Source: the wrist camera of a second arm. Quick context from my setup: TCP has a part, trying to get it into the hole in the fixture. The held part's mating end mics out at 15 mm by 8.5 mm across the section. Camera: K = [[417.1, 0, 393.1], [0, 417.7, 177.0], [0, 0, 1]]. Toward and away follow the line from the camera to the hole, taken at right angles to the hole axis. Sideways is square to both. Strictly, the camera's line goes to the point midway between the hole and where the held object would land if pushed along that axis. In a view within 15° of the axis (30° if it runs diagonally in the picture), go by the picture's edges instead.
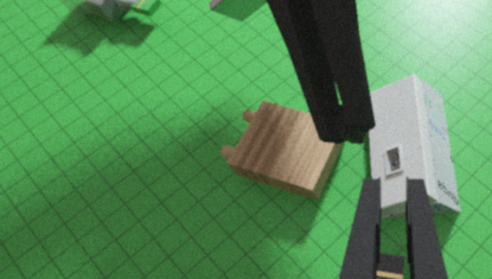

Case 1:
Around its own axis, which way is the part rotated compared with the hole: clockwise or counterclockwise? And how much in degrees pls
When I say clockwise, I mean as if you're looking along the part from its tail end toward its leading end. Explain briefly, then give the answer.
Across its leading end, its midline runs from (357, 144) to (364, 118)
Matched to the hole, that would run from (361, 143) to (360, 119)
So it's rolled about 23° clockwise
Final answer: clockwise, 23°
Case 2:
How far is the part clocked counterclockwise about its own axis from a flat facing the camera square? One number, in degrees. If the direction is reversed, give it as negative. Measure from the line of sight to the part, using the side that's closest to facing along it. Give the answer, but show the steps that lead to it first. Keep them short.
Across its leading end, its midline runs from (357, 144) to (364, 118)
Square to the camera, that would run from (353, 143) to (368, 119)
So it's rolled about 23° counterclockwise
Final answer: +23
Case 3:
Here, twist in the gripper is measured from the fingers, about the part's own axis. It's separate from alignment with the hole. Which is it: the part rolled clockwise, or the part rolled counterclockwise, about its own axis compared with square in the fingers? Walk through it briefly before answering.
Across its leading end, its midline runs from (357, 144) to (364, 118)
Square in the fingers, that would run from (361, 143) to (360, 119)
So it's rolled about 23° clockwise
Final answer: clockwise
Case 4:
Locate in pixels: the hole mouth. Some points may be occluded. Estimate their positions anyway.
(393, 159)
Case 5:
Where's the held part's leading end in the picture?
(360, 131)
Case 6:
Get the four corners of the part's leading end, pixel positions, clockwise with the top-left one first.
(358, 118), (370, 118), (362, 144), (351, 143)
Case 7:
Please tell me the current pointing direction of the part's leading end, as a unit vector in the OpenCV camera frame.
[0.57, 0.31, 0.76]
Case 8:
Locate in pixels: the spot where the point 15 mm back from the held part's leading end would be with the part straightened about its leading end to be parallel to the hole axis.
(344, 118)
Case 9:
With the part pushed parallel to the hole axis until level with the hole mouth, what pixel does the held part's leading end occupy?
(394, 157)
